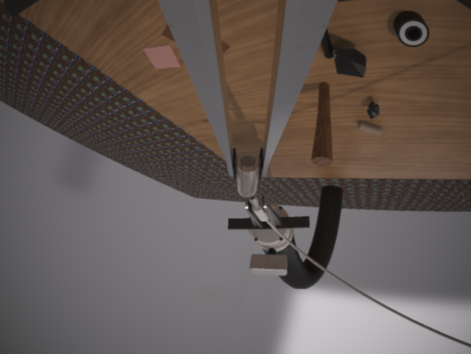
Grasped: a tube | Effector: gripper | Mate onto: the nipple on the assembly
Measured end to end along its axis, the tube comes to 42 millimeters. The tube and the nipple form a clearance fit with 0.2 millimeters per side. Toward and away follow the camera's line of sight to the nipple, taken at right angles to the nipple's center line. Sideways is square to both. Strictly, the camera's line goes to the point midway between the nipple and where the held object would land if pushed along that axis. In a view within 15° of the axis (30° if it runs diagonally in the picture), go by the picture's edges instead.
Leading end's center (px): x=247, y=188
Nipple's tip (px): x=252, y=196
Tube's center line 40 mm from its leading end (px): x=247, y=162
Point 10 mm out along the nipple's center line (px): x=249, y=193
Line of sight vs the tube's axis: 20 degrees
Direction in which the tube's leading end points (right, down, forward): [0.04, 0.39, 0.92]
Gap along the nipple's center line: 24.0 mm
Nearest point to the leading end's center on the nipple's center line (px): x=246, y=187
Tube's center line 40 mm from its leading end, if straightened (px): x=232, y=165
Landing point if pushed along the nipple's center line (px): x=252, y=198

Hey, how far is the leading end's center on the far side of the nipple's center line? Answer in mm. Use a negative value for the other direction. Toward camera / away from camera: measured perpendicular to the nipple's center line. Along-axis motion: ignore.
-1.3

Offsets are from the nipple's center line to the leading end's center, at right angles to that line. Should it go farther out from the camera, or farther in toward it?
Farther out from the camera, 1.3 mm.

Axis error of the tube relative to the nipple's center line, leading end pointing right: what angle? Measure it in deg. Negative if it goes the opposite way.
-11
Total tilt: 11 degrees
